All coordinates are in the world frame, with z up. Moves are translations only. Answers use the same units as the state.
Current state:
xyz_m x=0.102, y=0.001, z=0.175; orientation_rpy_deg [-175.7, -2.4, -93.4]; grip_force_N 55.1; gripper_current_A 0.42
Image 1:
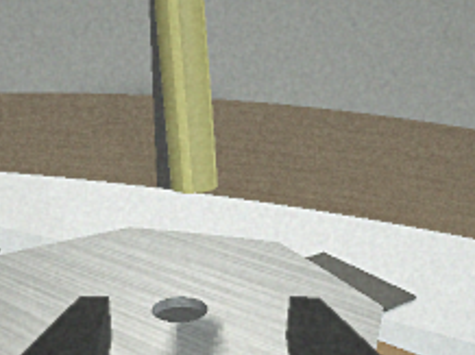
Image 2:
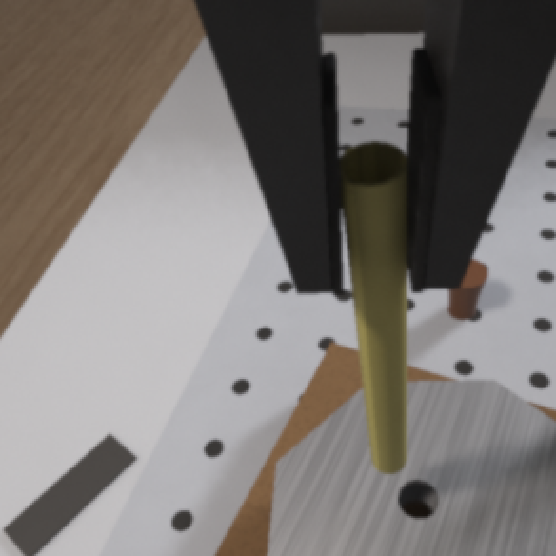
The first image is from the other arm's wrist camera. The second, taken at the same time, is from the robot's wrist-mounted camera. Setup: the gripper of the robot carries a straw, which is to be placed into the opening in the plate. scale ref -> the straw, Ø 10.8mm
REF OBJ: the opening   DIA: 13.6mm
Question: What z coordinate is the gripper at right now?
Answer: 0.175 m
